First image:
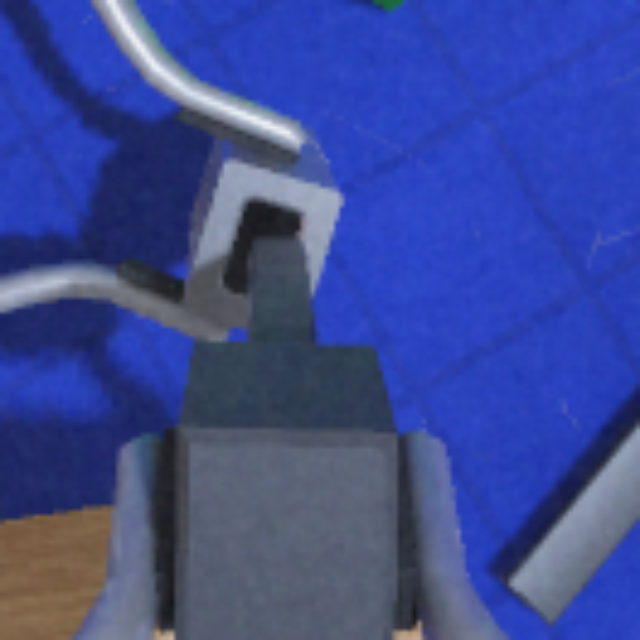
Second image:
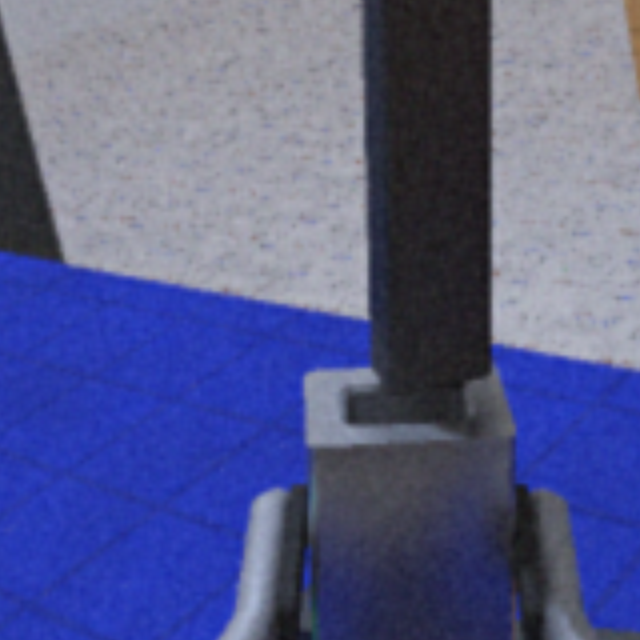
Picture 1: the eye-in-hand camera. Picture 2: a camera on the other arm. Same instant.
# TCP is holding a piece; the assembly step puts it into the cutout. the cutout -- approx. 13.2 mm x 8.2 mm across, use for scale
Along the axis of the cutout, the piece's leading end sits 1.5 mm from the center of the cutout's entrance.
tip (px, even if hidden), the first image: (277,282)
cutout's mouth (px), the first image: (262,252)
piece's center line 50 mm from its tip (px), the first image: (281,383)
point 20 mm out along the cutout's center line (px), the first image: (265,285)
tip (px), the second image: (431,374)
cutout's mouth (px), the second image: (406,402)
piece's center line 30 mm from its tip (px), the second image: (427,116)
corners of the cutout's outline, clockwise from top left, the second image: (344,387), (461,381), (471,417), (347,423)
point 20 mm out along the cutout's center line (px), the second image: (403,227)
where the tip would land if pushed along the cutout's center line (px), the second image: (431,387)
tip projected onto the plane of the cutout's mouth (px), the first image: (277,280)

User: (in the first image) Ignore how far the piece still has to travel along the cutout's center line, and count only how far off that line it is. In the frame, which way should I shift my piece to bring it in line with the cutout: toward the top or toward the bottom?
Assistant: top

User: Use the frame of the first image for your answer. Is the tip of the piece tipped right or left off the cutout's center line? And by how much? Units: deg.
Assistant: right, 1.5°

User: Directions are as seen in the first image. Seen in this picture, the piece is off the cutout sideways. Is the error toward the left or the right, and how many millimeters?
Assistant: Toward the right, 2.1 mm

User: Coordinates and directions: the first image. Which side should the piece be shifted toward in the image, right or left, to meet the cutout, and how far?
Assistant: Left, 2.1 mm

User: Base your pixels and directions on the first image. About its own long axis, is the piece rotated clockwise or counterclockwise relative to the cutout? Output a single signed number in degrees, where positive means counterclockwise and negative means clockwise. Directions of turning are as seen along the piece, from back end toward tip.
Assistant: 15.7

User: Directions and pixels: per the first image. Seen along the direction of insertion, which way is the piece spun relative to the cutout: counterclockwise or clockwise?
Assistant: It's spun counterclockwise.

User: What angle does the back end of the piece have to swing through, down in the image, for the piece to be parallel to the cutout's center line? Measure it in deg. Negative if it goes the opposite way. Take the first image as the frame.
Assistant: 0.7
